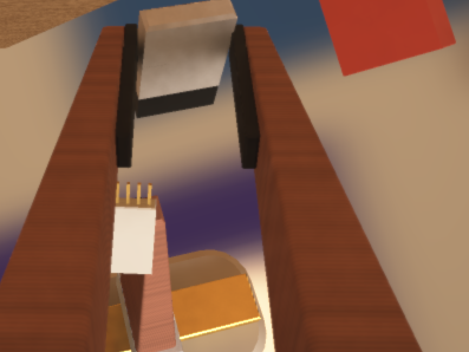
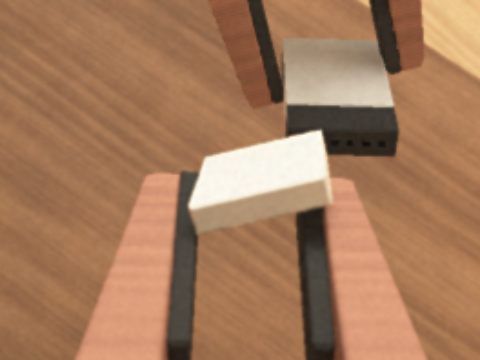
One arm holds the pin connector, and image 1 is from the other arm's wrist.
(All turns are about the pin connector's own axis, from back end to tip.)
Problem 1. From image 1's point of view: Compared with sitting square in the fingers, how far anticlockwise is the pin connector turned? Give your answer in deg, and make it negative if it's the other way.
-16
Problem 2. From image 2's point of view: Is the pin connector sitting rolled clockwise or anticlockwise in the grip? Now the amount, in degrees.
anticlockwise, 16 degrees
